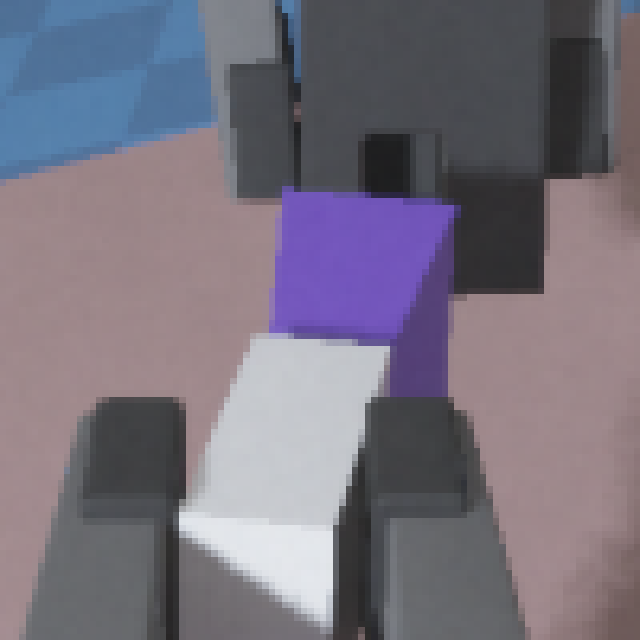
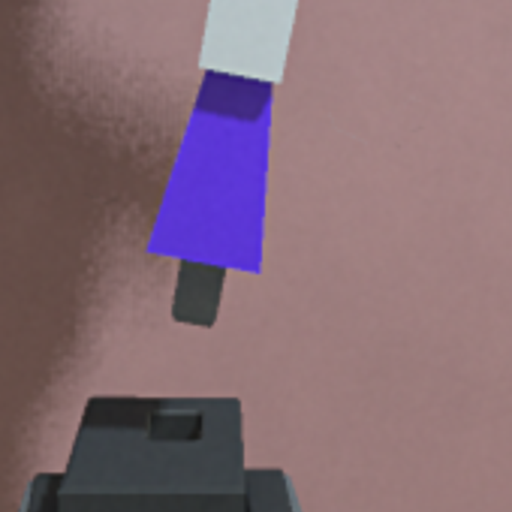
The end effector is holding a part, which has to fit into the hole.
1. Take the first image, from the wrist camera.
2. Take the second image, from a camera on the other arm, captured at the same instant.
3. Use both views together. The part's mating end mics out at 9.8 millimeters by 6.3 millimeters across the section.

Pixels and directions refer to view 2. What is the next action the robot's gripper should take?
Tilt the part's rear end 10° left, pivoting on its tip. Twist it 2° counterclockwise, as seen from its rear end. Shift the part 3 mm left. Then guide it straight in.
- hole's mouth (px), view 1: (403, 188)
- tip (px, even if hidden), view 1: (382, 261)
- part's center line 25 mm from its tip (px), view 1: (338, 387)
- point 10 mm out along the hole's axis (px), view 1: (409, 231)
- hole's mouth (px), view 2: (174, 424)
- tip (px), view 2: (193, 315)
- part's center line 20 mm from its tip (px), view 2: (220, 177)
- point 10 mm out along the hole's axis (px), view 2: (174, 359)
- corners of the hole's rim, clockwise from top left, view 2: (150, 410), (201, 410), (200, 439), (145, 439)
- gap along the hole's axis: 17 mm
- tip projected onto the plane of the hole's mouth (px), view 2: (194, 424)
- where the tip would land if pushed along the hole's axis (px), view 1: (374, 188)
